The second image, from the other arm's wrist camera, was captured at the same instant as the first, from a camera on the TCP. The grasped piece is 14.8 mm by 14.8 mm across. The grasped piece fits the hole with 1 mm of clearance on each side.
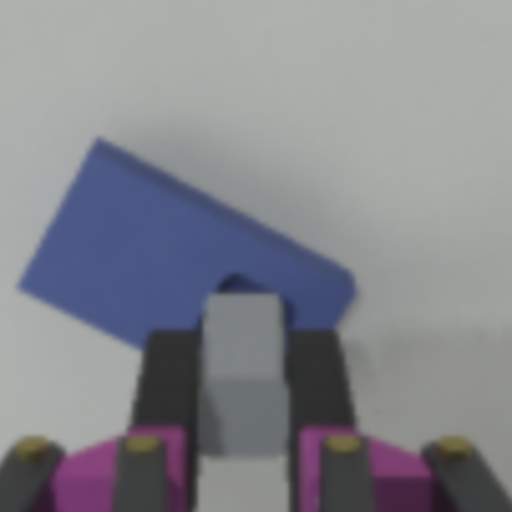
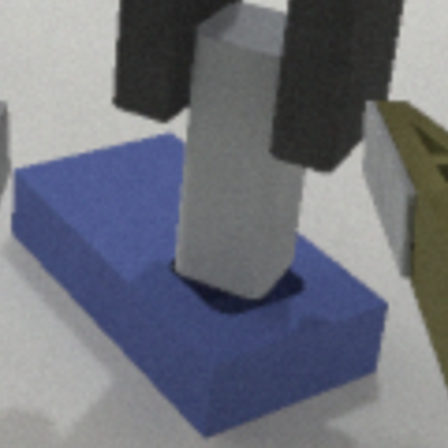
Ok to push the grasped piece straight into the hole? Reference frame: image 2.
Not yet. Twist the grasped piece 29° clockwise, as seen from its rear end. Then slide it straight in.
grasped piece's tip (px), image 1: (243, 328)
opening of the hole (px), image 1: (245, 322)
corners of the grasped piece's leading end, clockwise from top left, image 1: (205, 293), (280, 293), (280, 362), (206, 362)
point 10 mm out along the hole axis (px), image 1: (245, 342)
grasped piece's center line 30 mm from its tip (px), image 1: (243, 395)
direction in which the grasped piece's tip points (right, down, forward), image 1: [0.00, -0.28, 0.96]
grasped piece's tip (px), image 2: (234, 262)
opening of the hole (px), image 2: (236, 274)
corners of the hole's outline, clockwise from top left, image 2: (160, 261), (248, 234), (314, 289), (223, 319)
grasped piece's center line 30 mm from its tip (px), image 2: (255, 84)
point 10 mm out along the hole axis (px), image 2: (243, 218)
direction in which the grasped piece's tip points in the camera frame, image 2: [-0.08, 0.90, 0.42]
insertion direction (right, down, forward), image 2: [-0.08, 0.90, 0.42]
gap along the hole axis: 2.3 mm
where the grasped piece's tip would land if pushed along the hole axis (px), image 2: (232, 275)
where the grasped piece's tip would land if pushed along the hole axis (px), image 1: (243, 323)
